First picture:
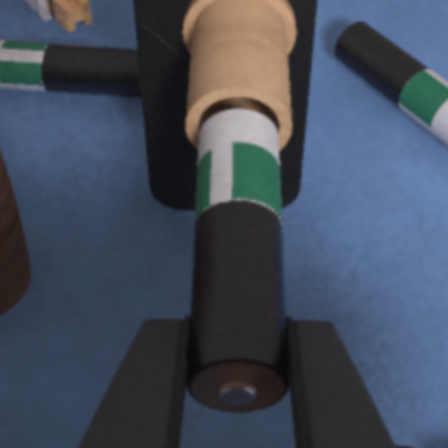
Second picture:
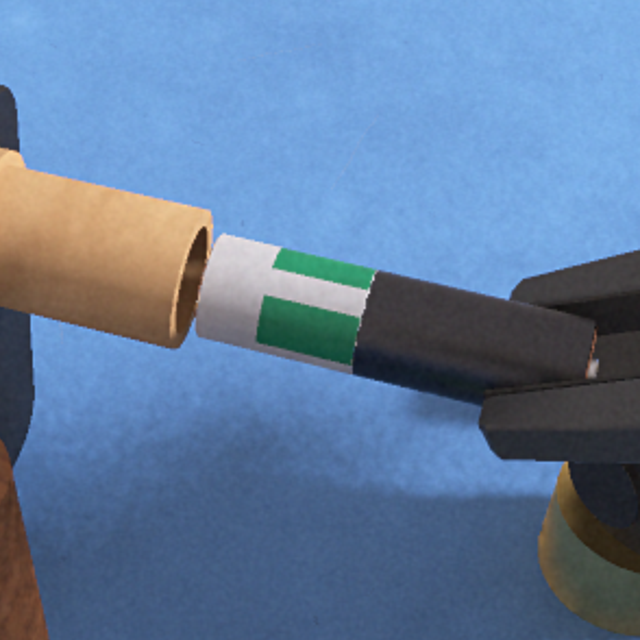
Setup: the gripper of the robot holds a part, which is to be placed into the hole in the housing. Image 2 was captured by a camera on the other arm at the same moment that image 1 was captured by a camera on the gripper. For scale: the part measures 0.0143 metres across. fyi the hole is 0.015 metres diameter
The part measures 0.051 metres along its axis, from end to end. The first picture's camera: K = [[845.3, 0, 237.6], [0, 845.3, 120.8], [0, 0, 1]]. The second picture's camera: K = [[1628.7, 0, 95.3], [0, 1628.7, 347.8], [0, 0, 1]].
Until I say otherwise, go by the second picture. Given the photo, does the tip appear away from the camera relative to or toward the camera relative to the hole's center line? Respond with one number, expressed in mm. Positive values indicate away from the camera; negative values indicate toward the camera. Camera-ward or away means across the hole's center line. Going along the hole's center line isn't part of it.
0.1

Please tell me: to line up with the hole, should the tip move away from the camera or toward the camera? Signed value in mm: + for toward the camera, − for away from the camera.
0.1
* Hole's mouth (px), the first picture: [238, 127]
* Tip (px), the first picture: [238, 136]
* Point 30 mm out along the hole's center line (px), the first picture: [237, 258]
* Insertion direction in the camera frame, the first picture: [0.01, -0.68, 0.73]
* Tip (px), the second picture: [208, 285]
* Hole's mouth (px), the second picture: [192, 280]
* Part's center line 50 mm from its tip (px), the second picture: [584, 374]
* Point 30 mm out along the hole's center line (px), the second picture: [411, 332]
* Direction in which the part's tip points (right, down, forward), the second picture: [-0.94, -0.24, 0.23]
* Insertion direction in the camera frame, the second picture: [-0.94, -0.24, 0.23]
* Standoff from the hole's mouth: 2.3 mm
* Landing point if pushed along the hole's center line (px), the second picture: [191, 281]
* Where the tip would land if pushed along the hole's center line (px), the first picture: [238, 127]

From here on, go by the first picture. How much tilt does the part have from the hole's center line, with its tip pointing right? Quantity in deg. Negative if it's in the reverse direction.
0
